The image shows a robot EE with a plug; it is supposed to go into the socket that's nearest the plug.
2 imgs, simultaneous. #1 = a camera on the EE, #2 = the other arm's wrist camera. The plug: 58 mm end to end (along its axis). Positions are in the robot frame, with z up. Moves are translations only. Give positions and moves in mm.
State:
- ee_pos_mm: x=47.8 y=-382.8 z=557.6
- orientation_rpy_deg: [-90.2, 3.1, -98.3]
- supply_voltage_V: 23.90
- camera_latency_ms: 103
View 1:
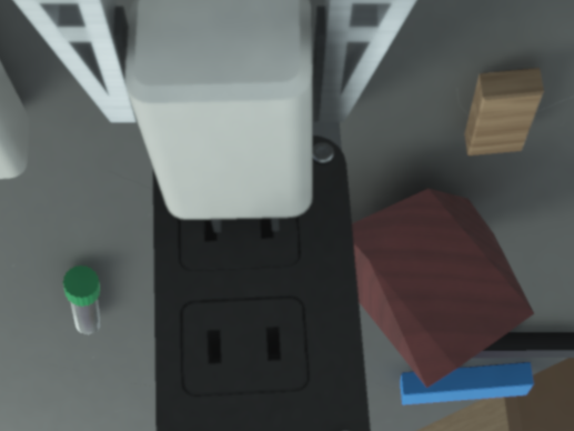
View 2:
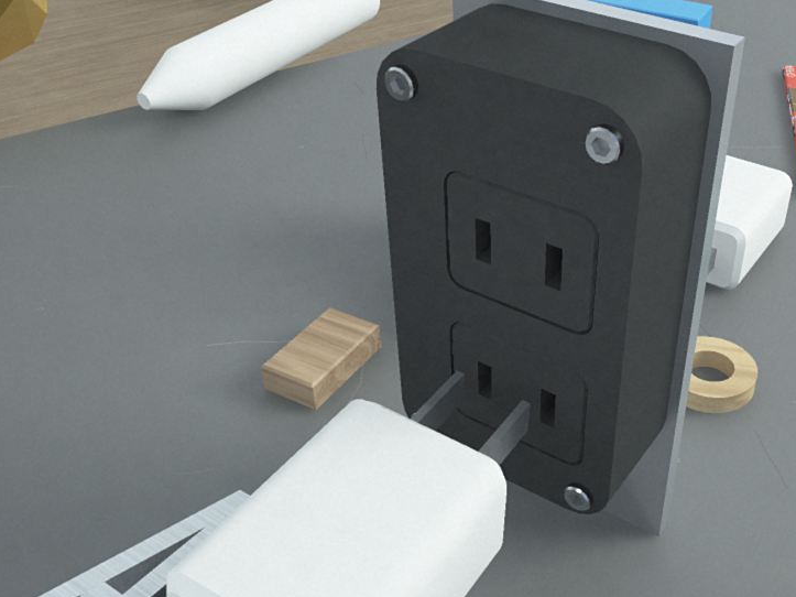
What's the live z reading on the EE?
557.6

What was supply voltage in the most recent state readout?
23.90 V
